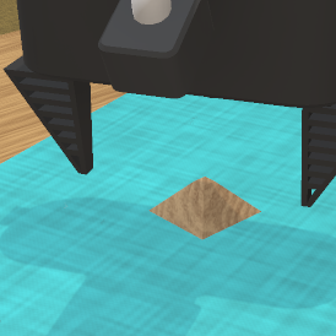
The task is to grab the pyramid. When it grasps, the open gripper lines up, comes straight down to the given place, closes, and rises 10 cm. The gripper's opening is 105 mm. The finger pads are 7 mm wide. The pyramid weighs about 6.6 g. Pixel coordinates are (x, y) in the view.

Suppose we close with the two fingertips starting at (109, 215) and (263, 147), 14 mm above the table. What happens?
A finger catches its edge, and pushes it aside.
